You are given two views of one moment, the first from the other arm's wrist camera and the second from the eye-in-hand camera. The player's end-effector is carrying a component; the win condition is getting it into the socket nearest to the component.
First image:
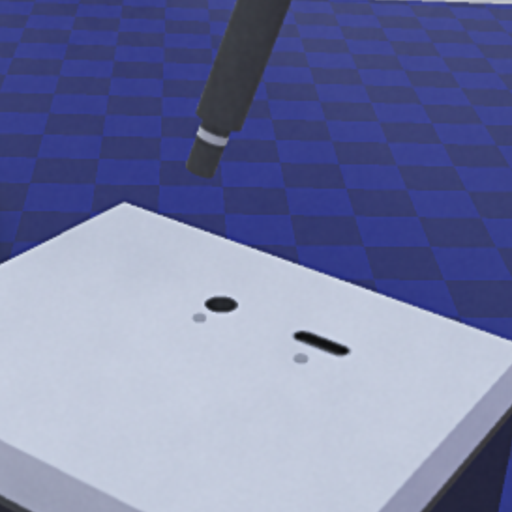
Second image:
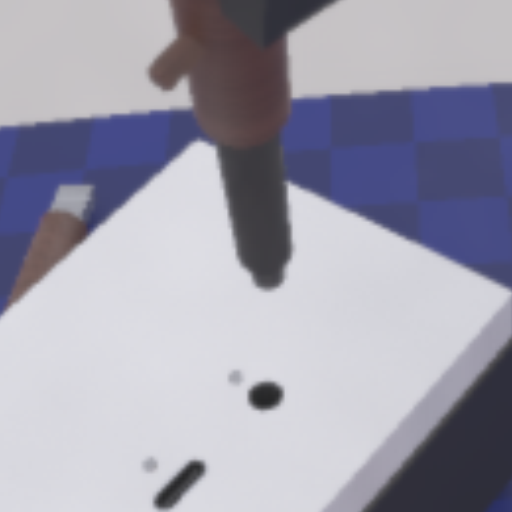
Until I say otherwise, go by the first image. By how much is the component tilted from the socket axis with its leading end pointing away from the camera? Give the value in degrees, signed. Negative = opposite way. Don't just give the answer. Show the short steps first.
If it were straight, the component would be seen about 66° from end-on
It's seen about 73° from end-on
Its rear end leans 73 - 66 = 7° away from the camera, so its leading end points towards the camera
So: -7

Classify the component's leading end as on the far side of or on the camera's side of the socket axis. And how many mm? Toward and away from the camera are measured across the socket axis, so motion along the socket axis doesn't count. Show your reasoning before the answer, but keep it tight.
The first image: leading end at [199, 171], socket at [221, 304]
The second image: leading end at [268, 275], socket at [265, 395]
Let g be the gap along the axis, d the offset away from the first image's camera, and s the offset to the right in the first image
s ≈ -3.6 mm
In the first image it looks 18.6 mm out along the axis: 0.86 g + 0.51 d + 0.01 s = 18.6
In the second image it looks 3.7 mm across the axis (right is positive): 0.97 d - 0.25 s = 3.7
Solving: g = 20.0 mm, d = 2.9 mm
So: 2.9 mm to the far side

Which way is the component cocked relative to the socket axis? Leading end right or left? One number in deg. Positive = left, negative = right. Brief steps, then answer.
Leading end at [199, 171]
20 mm back along its center line: [250, 37]
If it were straight, that would be at [201, 31]
The difference has a component of 48.9 px right
At about 7.6 px/mm, that's 48.9 / 7.6 = 6.4 mm
Its rear end leans asin(6.4 / 20) = 19° that way, so its leading end points left
So: 19
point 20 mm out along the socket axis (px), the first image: [224, 180]
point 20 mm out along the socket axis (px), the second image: [242, 297]
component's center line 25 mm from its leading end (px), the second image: [254, 183]
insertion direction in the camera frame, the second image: [0.16, 0.61, 0.78]
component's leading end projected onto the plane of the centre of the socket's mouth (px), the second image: [288, 374]
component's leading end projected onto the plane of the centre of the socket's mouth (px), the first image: [197, 293]
